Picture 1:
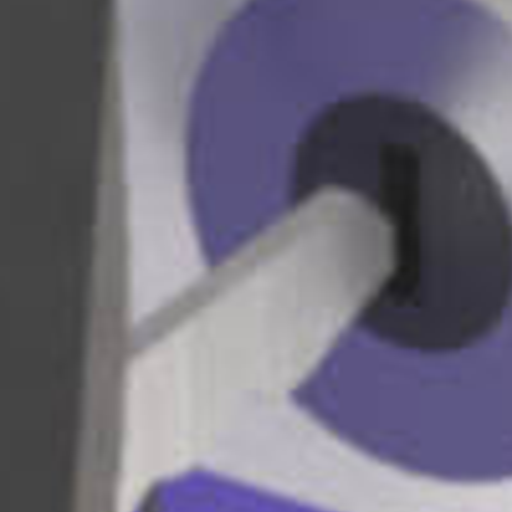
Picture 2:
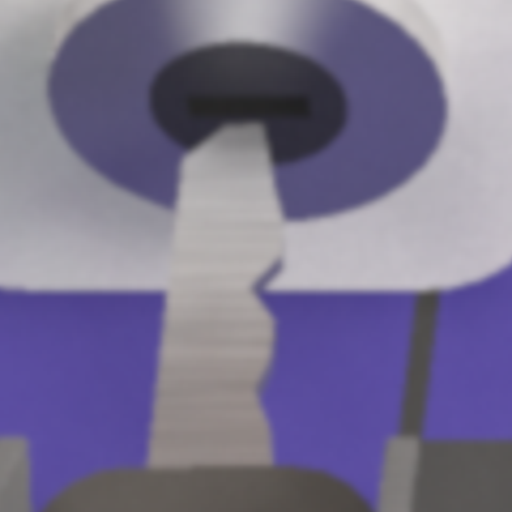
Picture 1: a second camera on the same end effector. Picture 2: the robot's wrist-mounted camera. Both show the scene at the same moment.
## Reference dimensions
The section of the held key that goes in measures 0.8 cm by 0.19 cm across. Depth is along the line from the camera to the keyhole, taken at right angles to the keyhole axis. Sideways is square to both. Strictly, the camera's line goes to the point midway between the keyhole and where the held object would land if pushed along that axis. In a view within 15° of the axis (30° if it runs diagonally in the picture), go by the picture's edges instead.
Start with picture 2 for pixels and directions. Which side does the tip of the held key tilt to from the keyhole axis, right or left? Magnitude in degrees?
0°
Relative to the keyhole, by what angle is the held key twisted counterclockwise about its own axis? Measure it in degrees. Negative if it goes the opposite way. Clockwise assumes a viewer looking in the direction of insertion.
0
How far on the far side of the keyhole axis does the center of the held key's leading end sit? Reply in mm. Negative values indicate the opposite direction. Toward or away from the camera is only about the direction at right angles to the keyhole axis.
0
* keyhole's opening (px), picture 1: x=401, y=223
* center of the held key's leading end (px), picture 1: x=376, y=242
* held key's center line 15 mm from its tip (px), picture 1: x=210, y=370
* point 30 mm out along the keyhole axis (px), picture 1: x=46, y=496
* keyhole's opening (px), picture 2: x=248, y=105
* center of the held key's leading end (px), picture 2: x=246, y=133
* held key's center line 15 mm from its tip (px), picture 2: x=228, y=315
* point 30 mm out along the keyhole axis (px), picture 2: x=211, y=487
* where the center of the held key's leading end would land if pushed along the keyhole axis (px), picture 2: x=248, y=105
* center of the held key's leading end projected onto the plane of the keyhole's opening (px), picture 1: x=401, y=223
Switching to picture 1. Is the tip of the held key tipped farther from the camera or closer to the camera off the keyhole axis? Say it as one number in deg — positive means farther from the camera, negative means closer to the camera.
0
